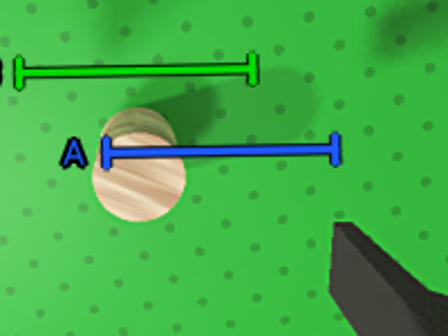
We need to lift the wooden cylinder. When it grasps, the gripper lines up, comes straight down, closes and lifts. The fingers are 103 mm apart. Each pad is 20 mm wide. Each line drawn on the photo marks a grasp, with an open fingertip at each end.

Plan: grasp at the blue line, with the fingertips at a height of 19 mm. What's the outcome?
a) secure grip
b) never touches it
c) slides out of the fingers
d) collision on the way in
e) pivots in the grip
d
